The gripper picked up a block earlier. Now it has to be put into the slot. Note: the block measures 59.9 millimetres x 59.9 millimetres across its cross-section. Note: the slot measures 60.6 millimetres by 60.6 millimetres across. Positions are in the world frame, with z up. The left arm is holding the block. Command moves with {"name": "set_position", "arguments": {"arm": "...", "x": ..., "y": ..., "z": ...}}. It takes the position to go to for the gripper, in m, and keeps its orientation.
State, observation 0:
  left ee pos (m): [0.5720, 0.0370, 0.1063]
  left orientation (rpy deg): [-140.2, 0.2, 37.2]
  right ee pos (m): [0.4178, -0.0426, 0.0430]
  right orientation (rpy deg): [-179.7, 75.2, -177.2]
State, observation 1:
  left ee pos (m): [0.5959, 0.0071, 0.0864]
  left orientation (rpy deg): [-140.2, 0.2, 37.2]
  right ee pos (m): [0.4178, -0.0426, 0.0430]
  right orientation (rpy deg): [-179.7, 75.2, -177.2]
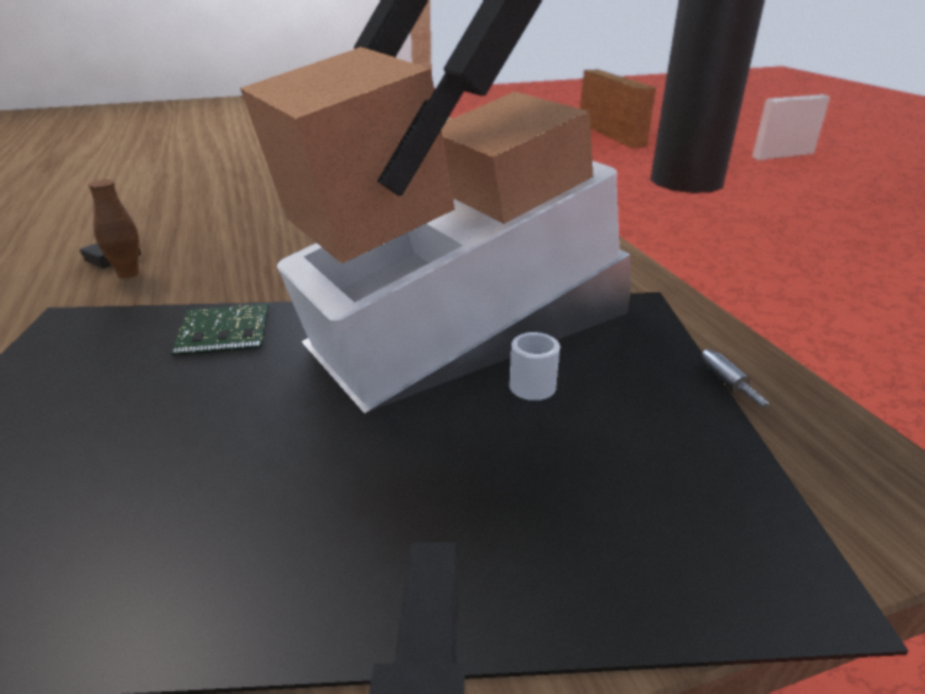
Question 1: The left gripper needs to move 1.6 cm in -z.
{"name": "set_position", "arguments": {"arm": "left", "x": 0.5959, "y": 0.0071, "z": 0.0704}}
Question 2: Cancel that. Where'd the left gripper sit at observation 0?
[0.5720, 0.0370, 0.1063]
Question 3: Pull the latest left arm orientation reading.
[-140.2, 0.2, 37.2]
